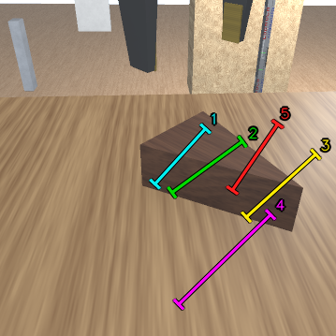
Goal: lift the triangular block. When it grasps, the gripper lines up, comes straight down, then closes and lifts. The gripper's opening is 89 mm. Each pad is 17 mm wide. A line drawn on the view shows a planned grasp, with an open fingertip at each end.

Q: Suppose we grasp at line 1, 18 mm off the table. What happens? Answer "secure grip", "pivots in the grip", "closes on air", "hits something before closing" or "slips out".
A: secure grip
